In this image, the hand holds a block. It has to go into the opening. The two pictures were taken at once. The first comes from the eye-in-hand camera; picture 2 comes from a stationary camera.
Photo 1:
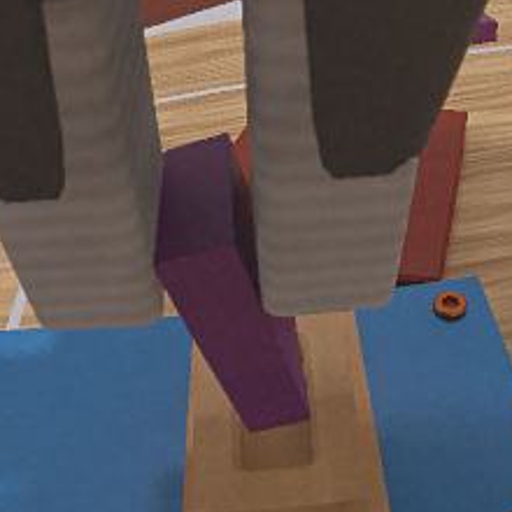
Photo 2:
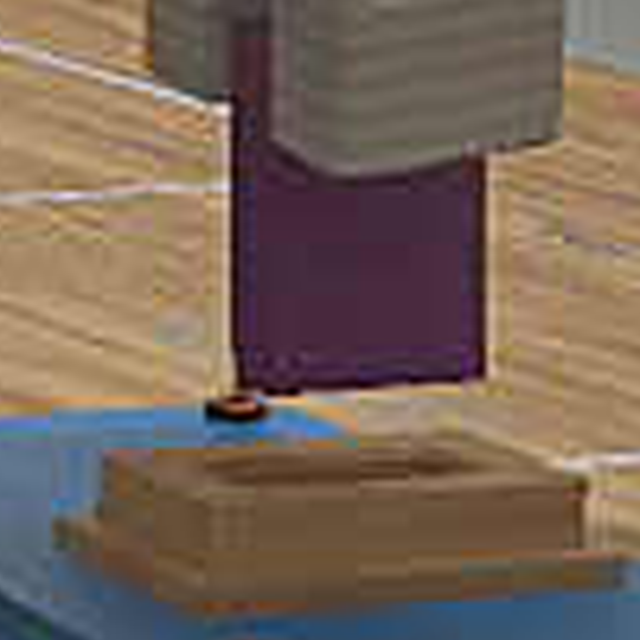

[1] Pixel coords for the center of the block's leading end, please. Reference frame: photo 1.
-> [272, 364]
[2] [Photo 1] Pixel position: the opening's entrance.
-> [272, 397]
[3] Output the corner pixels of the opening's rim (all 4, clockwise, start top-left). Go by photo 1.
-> [238, 343], [301, 335], [313, 461], [238, 468]
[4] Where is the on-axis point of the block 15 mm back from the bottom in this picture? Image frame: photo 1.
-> [224, 260]
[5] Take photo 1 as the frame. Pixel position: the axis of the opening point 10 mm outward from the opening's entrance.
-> [257, 339]
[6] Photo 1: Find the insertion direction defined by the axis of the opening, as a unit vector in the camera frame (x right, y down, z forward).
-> [0.13, 0.81, 0.57]
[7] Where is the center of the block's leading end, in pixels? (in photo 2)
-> [359, 386]
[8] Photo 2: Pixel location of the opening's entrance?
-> [341, 466]
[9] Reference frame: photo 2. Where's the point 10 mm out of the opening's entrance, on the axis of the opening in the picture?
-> [350, 308]
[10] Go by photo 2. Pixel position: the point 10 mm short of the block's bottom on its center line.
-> [358, 223]
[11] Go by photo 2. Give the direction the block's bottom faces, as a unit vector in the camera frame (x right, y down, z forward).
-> [0.04, 0.95, 0.30]
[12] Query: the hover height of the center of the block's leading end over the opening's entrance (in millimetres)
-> 5
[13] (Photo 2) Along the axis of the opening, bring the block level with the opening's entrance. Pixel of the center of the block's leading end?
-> [354, 468]
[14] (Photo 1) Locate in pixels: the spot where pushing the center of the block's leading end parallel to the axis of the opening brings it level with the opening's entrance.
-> [279, 393]
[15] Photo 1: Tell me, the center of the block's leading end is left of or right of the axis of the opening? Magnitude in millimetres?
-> 1 mm right
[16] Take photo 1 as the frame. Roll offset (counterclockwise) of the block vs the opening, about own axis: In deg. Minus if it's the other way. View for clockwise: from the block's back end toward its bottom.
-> +3
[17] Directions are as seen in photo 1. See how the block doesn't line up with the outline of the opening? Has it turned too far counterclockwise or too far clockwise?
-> counterclockwise
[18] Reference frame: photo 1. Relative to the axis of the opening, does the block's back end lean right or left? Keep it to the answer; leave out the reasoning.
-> Left
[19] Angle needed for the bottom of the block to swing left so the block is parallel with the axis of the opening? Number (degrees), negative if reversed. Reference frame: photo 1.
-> +7
